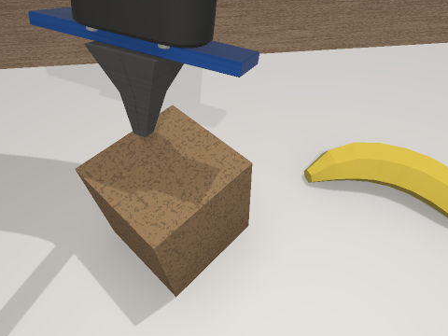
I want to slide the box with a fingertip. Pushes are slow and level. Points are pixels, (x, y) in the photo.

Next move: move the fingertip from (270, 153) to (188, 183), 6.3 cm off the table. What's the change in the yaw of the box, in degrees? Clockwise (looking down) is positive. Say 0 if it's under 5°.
9
